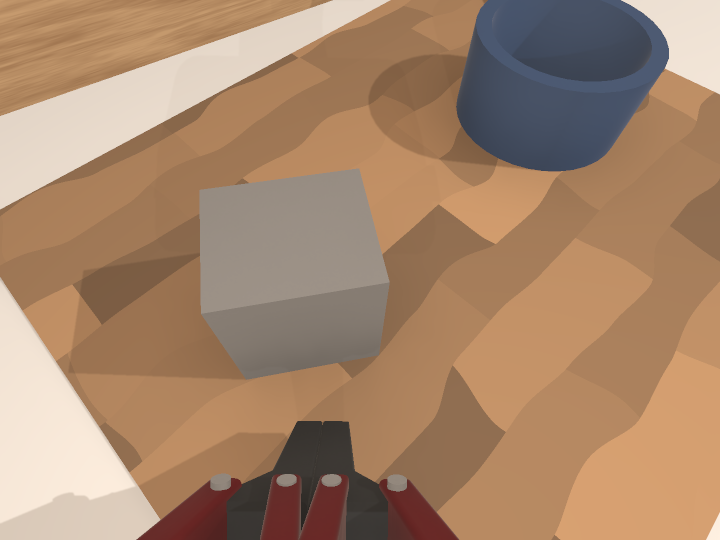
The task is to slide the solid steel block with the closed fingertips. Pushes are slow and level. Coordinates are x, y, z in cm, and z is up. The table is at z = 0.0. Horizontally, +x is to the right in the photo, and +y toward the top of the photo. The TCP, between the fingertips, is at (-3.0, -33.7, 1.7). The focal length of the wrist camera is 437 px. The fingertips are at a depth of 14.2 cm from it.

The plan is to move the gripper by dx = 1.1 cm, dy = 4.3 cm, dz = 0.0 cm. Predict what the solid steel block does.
It slides, and turns counterclockwise by about 20° (seen from above).
